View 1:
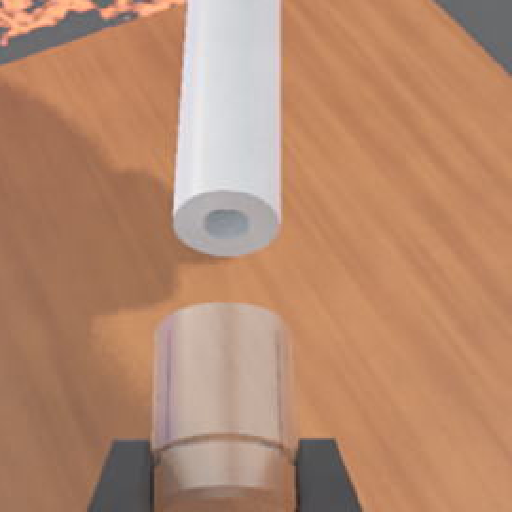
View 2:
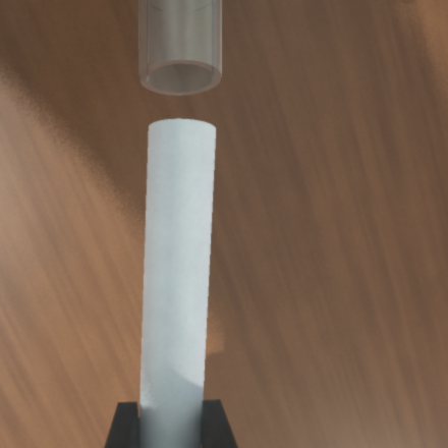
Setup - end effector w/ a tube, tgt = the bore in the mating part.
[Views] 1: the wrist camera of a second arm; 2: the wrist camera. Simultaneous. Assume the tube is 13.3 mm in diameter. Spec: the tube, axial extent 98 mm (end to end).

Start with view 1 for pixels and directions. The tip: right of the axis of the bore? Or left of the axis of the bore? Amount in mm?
1 mm right
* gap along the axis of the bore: 12 mm
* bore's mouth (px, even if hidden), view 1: [222, 337]
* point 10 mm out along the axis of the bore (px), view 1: [222, 269]

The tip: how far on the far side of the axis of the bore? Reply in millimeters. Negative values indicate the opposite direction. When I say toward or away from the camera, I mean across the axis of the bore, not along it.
-7

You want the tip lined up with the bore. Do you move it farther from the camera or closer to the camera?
farther
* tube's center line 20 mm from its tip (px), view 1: [230, 107]
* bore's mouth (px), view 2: [180, 78]
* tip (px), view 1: [226, 224]

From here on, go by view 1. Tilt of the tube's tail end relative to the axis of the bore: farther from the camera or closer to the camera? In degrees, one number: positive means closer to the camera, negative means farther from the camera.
-3

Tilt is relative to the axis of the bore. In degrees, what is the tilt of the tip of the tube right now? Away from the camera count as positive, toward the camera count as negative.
-3°
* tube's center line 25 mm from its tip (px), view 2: [177, 257]
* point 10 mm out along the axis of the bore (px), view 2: [180, 128]
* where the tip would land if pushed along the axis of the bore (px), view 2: [182, 63]
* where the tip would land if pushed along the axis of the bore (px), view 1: [227, 309]
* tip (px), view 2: [182, 129]

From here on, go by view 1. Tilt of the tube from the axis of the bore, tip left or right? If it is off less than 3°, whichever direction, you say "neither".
neither

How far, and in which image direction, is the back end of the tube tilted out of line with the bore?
2° to the right

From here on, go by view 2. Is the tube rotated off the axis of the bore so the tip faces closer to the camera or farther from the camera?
closer

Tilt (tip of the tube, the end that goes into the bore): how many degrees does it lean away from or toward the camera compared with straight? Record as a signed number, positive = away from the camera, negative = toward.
-3°
